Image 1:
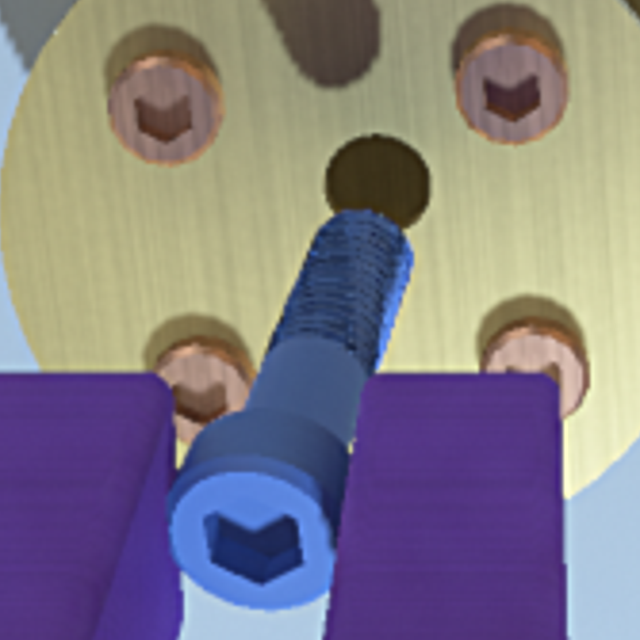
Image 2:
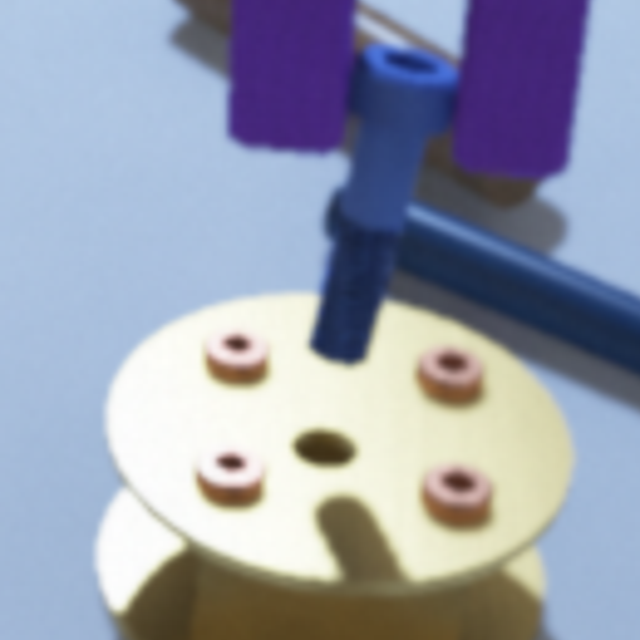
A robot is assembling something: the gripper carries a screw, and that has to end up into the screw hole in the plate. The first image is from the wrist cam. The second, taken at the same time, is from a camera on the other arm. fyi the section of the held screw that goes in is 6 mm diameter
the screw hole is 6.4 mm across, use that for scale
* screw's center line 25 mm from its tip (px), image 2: [402, 93]
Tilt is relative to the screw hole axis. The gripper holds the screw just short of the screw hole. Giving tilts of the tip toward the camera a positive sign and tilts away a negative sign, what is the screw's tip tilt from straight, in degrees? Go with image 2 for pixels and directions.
+10°
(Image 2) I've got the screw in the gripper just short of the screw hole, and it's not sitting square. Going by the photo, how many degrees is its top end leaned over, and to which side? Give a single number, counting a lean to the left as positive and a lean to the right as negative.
-6°
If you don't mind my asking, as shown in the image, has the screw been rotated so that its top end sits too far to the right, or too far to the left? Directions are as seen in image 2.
Its top end sits 6° too far to the right.
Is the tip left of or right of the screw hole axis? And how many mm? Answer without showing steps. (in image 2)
0.0 mm
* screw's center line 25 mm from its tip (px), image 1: [266, 507]
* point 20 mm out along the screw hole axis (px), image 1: [348, 307]
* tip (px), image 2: [336, 353]
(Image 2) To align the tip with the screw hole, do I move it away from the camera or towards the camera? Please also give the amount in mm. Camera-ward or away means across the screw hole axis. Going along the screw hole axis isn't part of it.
towards, 0.6 mm
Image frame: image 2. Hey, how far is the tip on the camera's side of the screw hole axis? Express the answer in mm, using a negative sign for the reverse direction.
-0.6
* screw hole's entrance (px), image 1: [377, 185]
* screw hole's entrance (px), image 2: [324, 448]
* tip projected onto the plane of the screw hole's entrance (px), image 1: [377, 194]
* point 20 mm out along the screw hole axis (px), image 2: [347, 264]
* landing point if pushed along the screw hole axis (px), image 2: [325, 444]
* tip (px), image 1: [363, 253]
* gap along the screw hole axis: 10.2 mm
